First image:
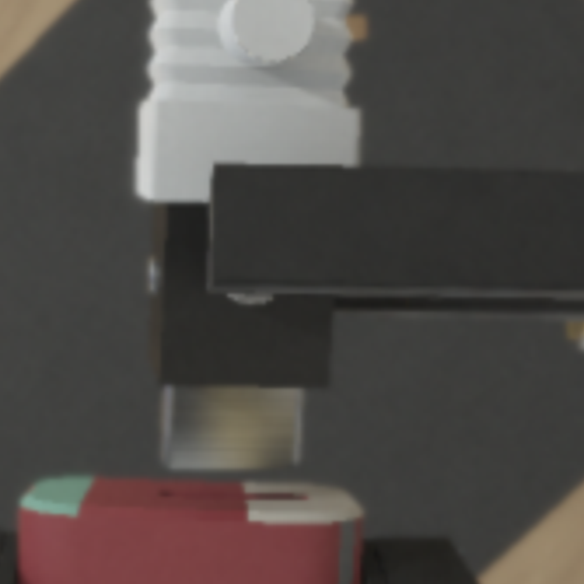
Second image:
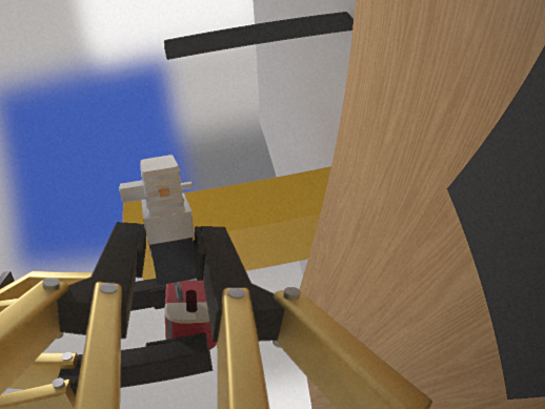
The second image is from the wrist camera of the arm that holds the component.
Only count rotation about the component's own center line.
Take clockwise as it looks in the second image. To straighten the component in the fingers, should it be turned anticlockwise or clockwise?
clockwise
